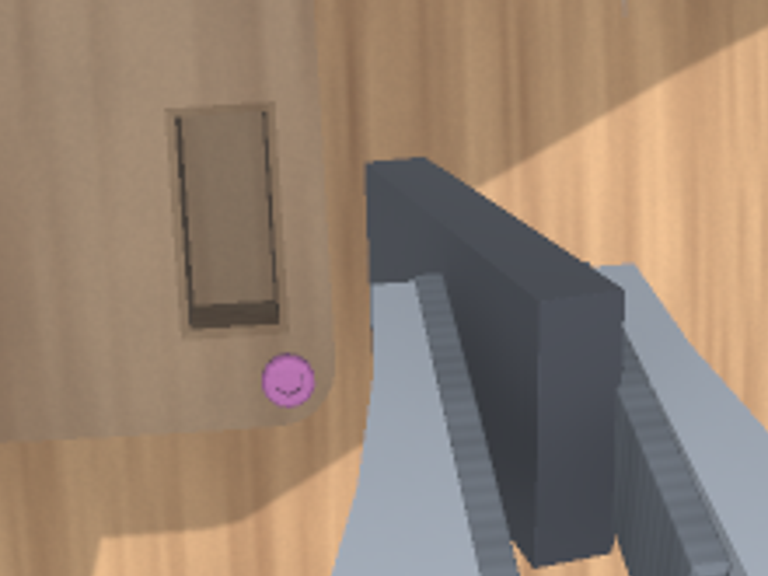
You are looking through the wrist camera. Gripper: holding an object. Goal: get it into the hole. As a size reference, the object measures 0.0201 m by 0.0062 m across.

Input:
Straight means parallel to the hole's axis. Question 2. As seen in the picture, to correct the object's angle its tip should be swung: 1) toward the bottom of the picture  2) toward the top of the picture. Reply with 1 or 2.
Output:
1
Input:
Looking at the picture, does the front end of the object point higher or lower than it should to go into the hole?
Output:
higher
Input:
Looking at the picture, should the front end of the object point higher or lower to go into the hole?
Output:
lower
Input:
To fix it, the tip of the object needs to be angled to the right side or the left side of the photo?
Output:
It needs to be angled to the right side.
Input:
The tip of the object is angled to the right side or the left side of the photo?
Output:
It is angled to the left side.
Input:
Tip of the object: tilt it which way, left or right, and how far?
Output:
8° to the right
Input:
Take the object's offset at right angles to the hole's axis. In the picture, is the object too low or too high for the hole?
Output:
It's too low in the picture.
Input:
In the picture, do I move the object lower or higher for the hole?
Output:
Move it higher in the picture.
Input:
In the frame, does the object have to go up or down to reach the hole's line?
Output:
It has to go up in the frame.
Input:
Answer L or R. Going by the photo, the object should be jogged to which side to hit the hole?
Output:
L
